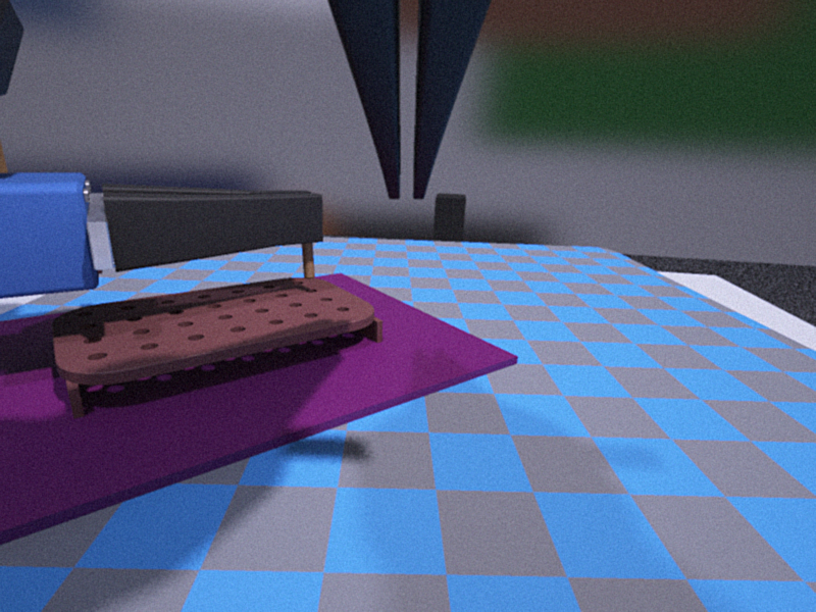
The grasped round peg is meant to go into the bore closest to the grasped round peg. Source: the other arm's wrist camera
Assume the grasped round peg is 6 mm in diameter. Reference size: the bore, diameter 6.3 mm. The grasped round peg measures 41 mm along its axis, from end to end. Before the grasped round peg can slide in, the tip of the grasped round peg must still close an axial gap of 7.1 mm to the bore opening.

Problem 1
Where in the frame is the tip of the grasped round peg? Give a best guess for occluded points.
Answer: (309, 278)
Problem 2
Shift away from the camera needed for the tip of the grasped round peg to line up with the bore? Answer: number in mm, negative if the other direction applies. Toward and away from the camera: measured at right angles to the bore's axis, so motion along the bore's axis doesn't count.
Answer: 0.2
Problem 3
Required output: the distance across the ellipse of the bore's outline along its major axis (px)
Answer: 12
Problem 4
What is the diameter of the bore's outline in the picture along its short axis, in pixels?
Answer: 4
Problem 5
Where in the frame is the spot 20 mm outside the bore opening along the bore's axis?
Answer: (310, 254)
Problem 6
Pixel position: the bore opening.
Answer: (311, 290)
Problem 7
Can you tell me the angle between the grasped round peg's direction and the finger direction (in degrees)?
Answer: 90
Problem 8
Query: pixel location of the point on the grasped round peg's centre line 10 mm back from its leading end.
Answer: (308, 259)
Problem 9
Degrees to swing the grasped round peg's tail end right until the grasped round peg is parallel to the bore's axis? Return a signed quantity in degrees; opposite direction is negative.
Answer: 3
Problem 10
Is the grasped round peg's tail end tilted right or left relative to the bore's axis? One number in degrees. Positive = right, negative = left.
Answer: -3
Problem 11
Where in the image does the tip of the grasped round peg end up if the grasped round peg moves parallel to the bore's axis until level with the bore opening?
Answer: (309, 290)
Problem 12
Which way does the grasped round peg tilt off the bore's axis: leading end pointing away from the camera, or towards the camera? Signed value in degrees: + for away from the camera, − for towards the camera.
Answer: -7
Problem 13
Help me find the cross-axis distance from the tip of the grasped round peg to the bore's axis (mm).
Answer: 0.9
